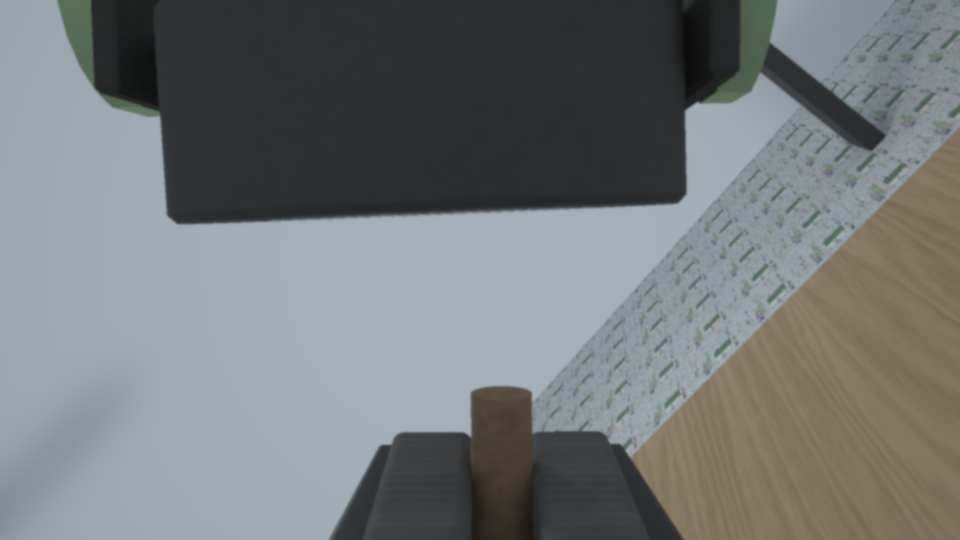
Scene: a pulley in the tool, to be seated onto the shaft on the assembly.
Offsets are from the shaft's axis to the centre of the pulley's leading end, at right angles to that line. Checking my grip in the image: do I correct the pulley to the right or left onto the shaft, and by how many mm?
Right, 6 mm
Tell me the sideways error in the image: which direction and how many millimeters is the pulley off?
Left, 6 mm
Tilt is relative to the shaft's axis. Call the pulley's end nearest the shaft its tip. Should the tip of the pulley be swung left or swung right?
It should be swung left.
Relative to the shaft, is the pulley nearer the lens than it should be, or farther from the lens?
Farther
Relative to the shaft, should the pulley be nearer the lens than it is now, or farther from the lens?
Nearer
